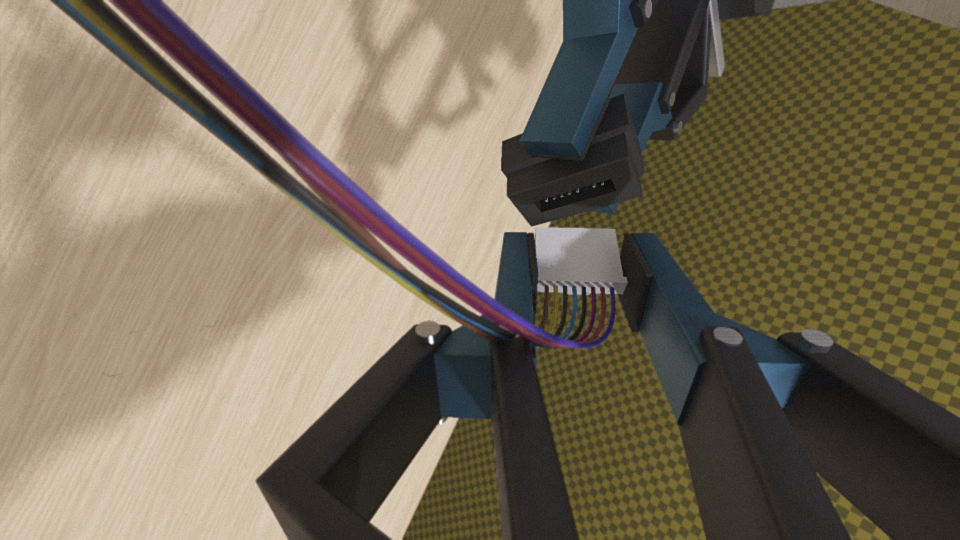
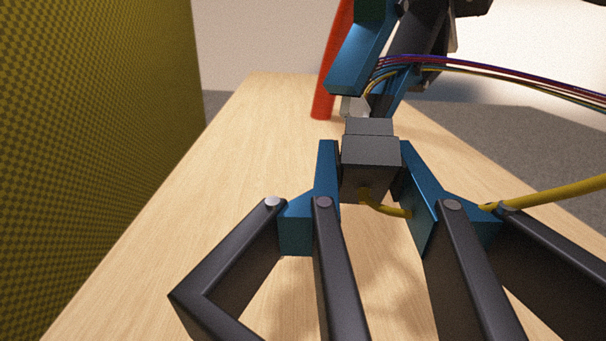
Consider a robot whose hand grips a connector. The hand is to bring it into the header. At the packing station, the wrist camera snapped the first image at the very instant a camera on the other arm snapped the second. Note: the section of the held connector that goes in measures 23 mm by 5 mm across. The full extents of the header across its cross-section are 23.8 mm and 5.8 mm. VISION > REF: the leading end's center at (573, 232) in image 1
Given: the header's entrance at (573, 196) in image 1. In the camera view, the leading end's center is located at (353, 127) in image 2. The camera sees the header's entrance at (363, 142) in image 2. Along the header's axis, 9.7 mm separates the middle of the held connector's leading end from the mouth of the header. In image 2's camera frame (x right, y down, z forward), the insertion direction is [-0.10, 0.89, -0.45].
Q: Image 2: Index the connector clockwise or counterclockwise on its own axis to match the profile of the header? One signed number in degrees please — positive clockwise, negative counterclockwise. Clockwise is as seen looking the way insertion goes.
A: -28
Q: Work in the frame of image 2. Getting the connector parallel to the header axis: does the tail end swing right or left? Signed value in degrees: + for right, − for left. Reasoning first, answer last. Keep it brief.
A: Leading end at (353, 127)
10 mm back along its center line: (355, 110)
If it were straight, that would be at (353, 111)
The difference has a component of 2.2 px right
At about 2.02 px/mm, that's 2.2 / 2.02 = 1.1 mm
Its tail end leans asin(1.1 / 10) = 6° that way, so its leading end points left
Answer: -6
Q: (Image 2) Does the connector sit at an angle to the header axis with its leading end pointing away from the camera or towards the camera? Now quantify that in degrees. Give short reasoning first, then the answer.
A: Leading end at (353, 127)
10 mm back along its center line: (355, 110)
If it were straight, that would be at (353, 111)
The difference has a component of 0.6 px towards the camera
At about 1.3 px/mm, that's 0.6 / 1.3 = 0.5 mm
Its tail end leans asin(0.5 / 10) = 3° that way, so its leading end points away from the camera
Answer: 3° away
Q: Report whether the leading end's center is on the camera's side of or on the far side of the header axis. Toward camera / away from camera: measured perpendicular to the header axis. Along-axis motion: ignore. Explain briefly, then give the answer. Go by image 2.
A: Image 2: leading end at (353, 127), header at (363, 142)
Image 1: leading end at (573, 232), header at (573, 196)
Let g be the gap along the axis, d the offset away from image 2's camera, and s the offset to the right in image 2
s ≈ -4.7 mm
In image 2 it looks 7.3 mm out along the axis: 0.83 g - 0.55 d - 0.01 s = 7.3
In image 1 it looks -0.7 mm across the axis (right is positive): -0.98 d - 0.18 s = -0.7
Solving: g = 9.8 mm, d = 1.6 mm
Answer: Far side
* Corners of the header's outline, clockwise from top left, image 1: (533, 202), (611, 178), (616, 190), (540, 212)
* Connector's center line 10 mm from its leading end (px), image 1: (576, 259)
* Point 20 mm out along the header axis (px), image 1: (577, 253)
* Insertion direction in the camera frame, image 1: [0.06, -0.87, 0.49]
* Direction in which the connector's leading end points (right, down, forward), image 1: [0.06, -0.81, 0.59]
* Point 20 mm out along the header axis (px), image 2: (362, 108)
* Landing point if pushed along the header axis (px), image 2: (353, 144)
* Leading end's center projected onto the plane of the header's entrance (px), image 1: (572, 207)
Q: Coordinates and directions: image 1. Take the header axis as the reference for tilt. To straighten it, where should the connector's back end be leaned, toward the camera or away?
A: It should be leaned away from the camera.
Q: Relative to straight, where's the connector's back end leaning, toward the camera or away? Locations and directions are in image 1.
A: It's leaning toward the camera.
